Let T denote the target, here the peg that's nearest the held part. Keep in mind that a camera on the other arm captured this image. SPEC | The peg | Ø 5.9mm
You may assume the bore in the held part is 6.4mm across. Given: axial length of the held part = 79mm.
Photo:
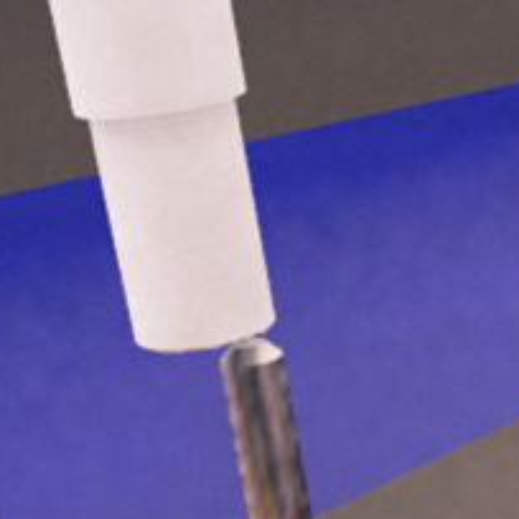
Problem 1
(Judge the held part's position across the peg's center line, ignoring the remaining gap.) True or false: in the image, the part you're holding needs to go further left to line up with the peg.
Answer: False
